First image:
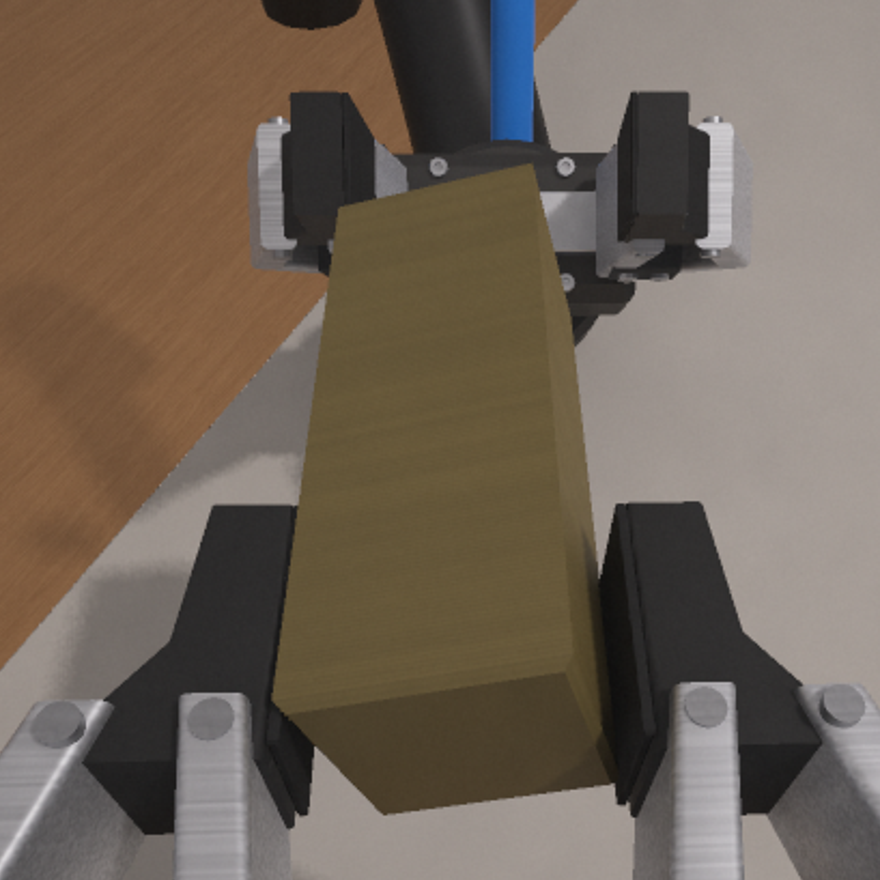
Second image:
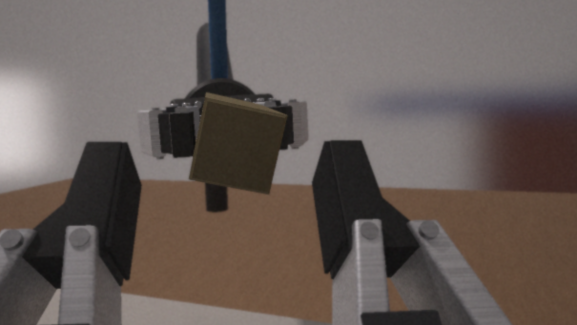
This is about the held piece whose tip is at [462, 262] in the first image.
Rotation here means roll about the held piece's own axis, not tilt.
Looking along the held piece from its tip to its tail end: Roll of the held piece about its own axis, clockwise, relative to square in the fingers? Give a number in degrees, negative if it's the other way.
16
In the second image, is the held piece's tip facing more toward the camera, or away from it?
Toward
